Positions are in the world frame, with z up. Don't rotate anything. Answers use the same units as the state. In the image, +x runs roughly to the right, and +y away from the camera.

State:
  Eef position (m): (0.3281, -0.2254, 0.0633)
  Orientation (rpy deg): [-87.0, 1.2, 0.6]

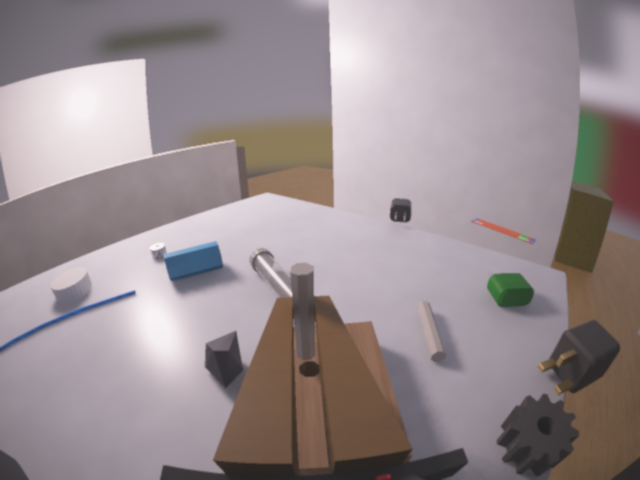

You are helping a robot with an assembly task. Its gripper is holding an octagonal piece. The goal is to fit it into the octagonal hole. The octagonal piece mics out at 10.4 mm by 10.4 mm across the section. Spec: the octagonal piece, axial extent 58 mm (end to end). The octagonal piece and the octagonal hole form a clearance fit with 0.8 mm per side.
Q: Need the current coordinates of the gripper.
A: (0.3281, -0.2254, 0.0633)
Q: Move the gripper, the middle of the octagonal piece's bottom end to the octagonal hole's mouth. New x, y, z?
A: (0.3295, -0.2304, 0.0553)
